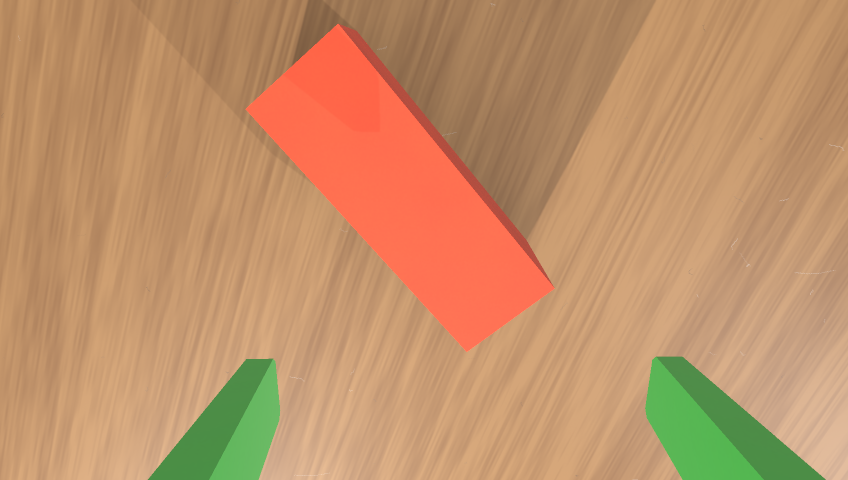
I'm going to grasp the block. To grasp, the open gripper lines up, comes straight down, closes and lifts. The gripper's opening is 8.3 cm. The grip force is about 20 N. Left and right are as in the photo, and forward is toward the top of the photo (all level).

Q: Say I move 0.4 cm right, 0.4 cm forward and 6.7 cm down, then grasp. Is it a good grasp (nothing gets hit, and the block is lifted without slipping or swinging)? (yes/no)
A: yes

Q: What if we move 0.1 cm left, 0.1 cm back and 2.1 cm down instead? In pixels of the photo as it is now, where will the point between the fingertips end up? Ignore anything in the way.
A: [454, 343]

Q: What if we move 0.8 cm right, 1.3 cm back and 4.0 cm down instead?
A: [477, 347]
